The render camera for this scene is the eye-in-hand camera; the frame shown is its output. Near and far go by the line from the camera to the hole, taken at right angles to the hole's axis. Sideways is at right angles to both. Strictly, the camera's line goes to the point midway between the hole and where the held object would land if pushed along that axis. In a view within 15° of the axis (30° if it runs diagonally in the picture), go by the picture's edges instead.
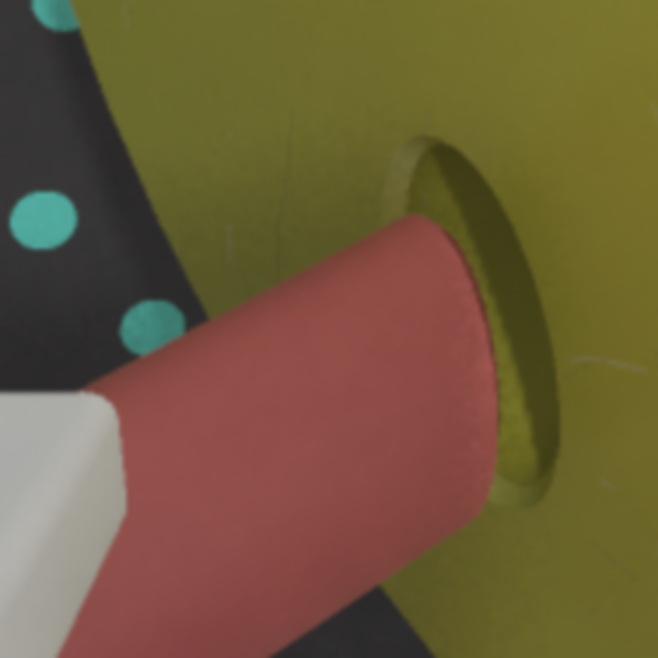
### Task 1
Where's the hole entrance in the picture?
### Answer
[468, 325]
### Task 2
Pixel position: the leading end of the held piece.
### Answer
[452, 361]
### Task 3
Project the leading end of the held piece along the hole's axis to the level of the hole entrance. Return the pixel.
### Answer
[491, 336]
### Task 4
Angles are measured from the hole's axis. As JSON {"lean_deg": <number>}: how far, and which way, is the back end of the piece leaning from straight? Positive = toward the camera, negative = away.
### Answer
{"lean_deg": 4}
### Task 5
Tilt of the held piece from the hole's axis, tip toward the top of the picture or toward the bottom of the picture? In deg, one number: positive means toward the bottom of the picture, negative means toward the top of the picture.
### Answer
1
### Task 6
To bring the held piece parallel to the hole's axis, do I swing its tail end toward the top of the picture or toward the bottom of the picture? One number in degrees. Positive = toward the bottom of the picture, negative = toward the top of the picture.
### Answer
1
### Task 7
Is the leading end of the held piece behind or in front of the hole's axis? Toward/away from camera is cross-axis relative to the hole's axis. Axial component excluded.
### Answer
In front
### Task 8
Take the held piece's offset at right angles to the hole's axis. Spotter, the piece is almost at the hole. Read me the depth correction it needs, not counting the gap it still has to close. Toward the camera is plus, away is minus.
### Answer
-1.3 mm
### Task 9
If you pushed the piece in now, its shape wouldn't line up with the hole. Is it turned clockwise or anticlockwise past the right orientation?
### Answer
It's turned clockwise past it.
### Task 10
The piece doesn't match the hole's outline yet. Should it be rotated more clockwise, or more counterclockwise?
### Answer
It should be rotated more counterclockwise.
